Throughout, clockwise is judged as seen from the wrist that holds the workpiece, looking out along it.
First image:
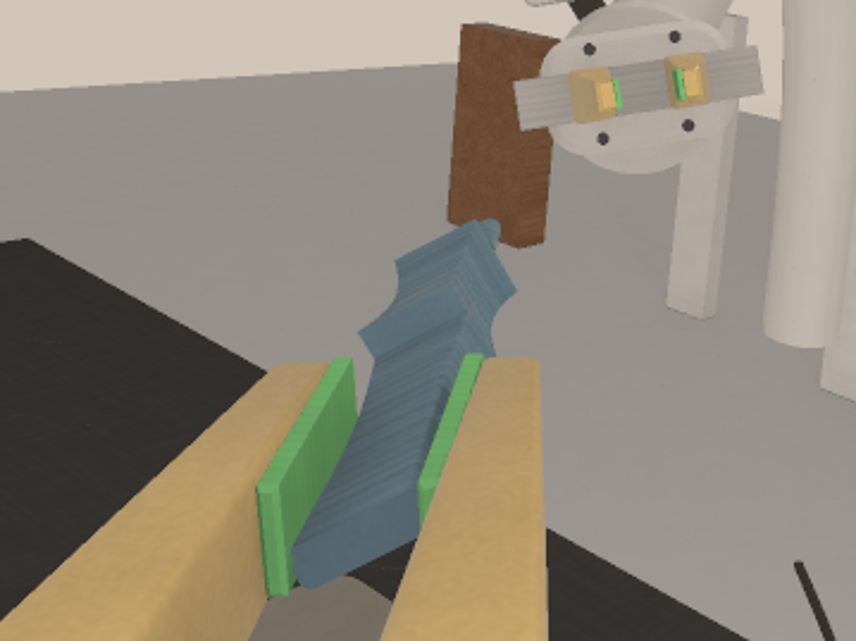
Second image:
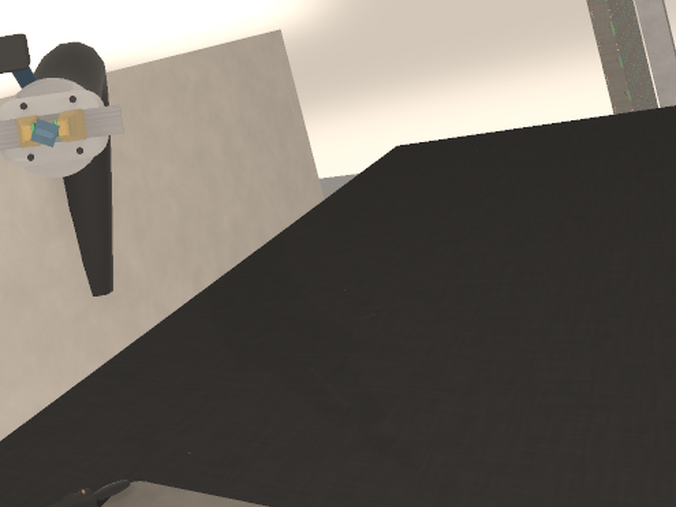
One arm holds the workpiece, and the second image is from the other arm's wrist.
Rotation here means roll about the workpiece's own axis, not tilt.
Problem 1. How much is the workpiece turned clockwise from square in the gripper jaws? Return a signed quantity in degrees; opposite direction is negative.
-26
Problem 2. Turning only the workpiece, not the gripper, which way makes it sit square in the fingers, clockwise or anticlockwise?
Clockwise
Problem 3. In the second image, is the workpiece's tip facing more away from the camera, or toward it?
Toward
